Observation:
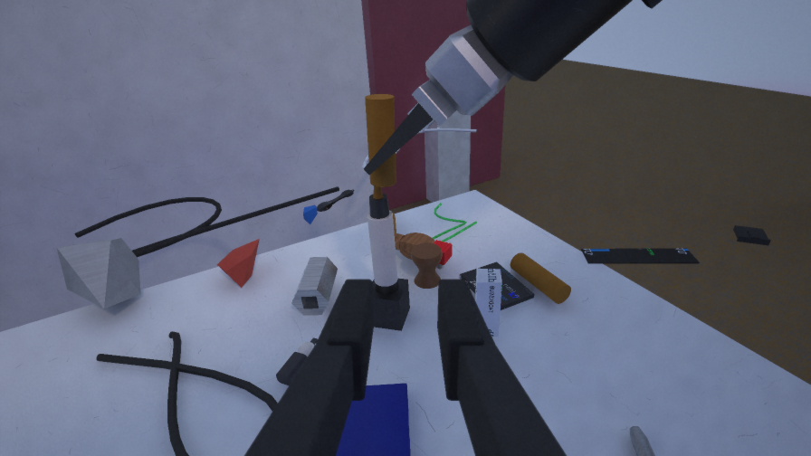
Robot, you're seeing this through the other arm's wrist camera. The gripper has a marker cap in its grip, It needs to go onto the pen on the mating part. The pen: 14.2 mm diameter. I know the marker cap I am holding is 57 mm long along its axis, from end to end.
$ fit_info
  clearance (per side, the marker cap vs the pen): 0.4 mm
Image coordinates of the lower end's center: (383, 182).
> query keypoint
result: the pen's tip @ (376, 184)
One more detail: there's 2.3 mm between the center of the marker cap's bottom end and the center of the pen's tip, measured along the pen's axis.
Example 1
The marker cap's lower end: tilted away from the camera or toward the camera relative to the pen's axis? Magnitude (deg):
toward, 2°

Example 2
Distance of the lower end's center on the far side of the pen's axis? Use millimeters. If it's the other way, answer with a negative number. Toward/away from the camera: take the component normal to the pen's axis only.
-1.7
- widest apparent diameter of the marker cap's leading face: 26 px
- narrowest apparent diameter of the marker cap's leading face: 10 px
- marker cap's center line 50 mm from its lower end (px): (380, 108)
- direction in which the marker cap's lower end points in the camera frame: [0.02, 0.88, 0.47]
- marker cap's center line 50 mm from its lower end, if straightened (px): (377, 109)
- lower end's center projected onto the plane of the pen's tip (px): (383, 185)
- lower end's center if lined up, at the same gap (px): (376, 181)
